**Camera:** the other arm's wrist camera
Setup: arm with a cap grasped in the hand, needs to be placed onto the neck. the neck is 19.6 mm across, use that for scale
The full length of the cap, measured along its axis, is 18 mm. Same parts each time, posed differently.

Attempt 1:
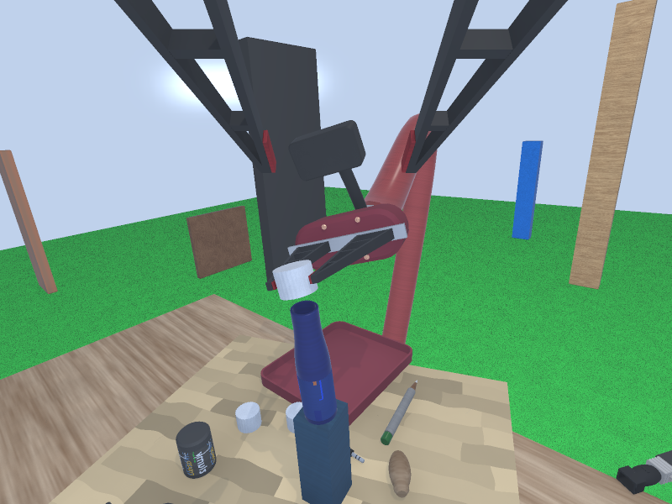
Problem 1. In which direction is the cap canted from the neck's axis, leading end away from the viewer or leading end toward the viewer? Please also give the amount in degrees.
15 degrees toward

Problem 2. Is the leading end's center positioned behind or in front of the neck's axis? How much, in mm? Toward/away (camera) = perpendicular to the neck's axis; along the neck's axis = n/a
4.5 mm in front

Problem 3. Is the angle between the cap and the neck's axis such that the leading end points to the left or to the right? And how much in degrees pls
6 degrees right
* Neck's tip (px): (304, 307)
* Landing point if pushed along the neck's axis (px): (302, 311)

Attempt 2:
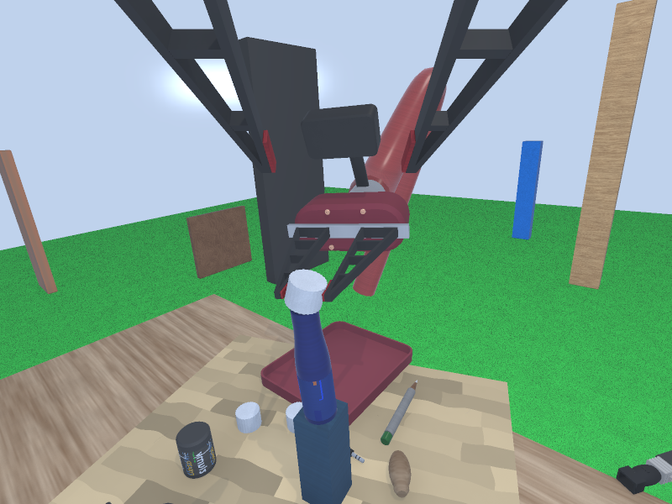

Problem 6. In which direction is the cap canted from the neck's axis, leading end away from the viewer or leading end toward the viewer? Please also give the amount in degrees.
8 degrees away

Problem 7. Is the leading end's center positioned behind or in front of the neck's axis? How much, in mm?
0.2 mm in front

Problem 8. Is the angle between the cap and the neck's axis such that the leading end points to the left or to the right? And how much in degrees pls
18 degrees left
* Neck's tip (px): (304, 307)
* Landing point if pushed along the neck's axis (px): (303, 307)

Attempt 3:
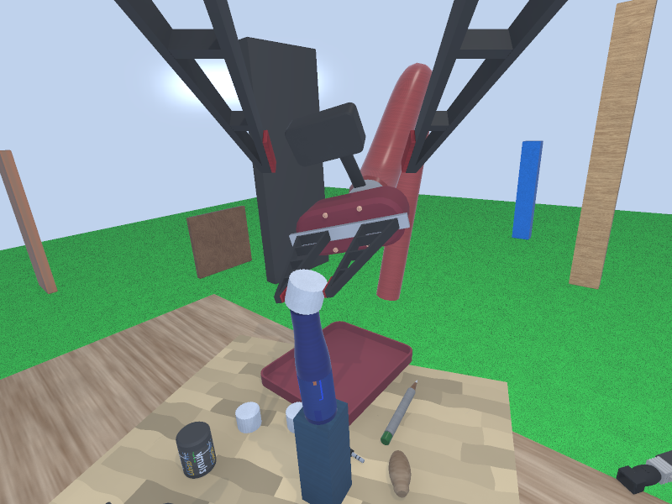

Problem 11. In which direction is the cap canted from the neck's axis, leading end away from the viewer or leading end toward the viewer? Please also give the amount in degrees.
9 degrees away

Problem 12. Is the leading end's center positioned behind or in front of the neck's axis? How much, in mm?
0.3 mm in front

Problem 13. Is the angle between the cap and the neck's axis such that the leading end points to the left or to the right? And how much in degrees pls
18 degrees left
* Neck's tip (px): (304, 307)
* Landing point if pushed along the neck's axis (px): (304, 307)

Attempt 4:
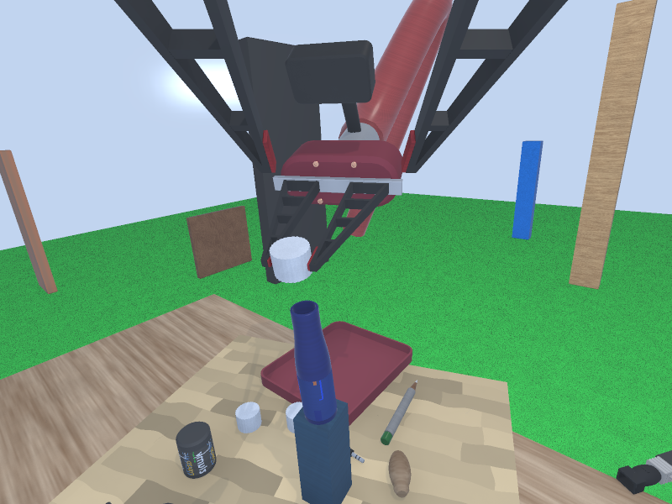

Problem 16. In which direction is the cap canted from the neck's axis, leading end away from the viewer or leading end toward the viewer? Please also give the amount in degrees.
11 degrees away

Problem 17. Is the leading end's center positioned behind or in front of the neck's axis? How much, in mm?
1.7 mm behind
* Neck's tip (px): (304, 307)
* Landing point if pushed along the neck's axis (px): (300, 307)
